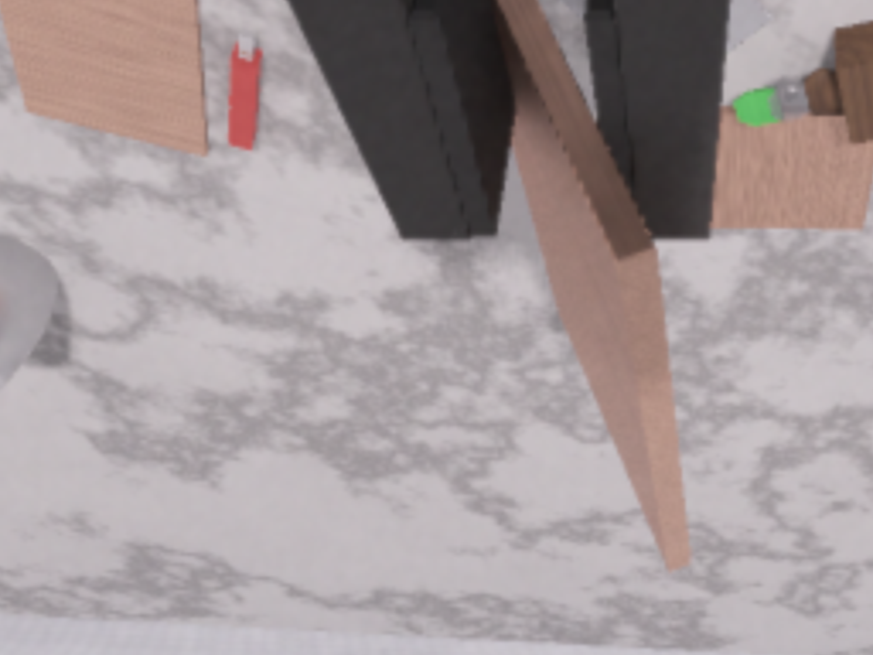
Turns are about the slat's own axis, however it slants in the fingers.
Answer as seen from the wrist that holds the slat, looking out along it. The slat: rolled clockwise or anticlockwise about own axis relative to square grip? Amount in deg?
Anticlockwise, 23°
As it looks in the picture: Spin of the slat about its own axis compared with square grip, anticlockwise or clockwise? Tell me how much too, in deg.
Anticlockwise, 23°
